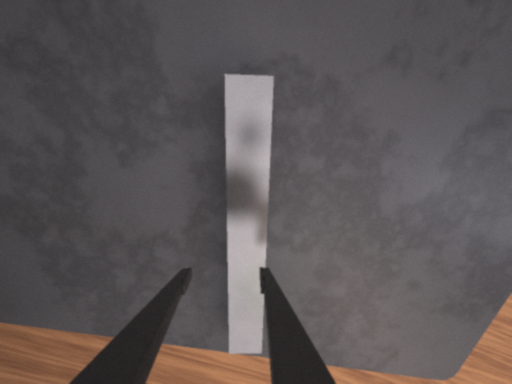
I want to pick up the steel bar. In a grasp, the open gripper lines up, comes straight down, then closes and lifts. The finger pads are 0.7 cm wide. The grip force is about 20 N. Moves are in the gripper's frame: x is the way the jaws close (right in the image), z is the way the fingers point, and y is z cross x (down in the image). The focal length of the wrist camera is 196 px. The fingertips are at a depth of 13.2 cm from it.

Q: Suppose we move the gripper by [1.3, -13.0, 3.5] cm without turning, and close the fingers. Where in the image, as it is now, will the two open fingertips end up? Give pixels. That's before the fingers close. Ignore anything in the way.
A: [212, 69] and [279, 70]

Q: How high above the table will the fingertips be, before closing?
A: 0.5 cm

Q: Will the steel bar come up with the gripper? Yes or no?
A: No

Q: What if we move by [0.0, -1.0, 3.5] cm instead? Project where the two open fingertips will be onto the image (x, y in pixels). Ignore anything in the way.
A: [203, 234] and [257, 233]
